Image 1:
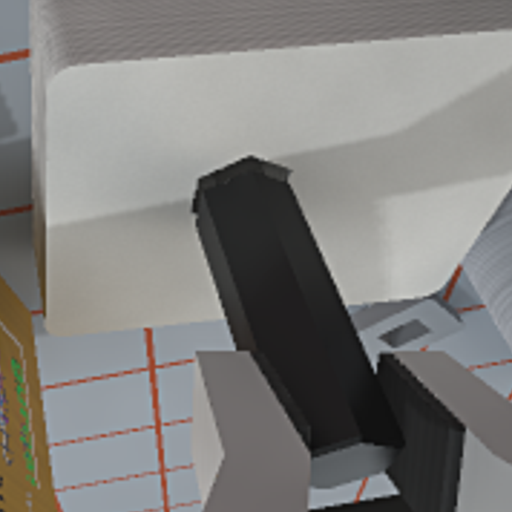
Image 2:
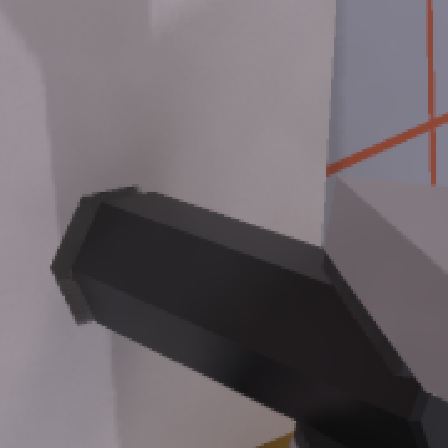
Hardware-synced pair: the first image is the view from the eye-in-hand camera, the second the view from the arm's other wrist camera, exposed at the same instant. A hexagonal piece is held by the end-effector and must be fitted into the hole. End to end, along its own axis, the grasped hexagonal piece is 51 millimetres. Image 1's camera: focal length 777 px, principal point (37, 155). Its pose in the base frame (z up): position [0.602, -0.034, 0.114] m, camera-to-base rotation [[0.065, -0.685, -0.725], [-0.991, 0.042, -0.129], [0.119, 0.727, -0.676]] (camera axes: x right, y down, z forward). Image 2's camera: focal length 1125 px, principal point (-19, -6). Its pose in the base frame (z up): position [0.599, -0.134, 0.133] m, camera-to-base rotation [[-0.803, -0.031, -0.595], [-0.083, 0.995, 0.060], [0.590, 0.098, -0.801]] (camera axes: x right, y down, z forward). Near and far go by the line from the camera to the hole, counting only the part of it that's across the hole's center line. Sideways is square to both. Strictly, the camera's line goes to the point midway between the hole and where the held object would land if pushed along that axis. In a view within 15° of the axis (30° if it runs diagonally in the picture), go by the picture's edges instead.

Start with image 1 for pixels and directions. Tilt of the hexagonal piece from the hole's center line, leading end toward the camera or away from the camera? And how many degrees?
0.0°
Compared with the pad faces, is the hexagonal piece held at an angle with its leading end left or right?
left
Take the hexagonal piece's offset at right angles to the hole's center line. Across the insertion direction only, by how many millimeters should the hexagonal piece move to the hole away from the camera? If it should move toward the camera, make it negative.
-1.3 mm
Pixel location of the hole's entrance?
(239, 192)
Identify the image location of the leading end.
(240, 201)
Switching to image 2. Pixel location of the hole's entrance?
(108, 254)
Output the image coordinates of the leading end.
(121, 254)
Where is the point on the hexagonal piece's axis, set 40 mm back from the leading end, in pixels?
(377, 359)
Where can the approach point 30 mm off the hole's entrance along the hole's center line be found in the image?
(286, 328)
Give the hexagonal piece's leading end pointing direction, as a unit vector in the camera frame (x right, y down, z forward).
[-0.59, -0.10, 0.80]
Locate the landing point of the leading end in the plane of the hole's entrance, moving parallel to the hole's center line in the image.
(115, 252)
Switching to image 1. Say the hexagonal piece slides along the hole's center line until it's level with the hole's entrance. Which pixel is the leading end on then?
(238, 196)
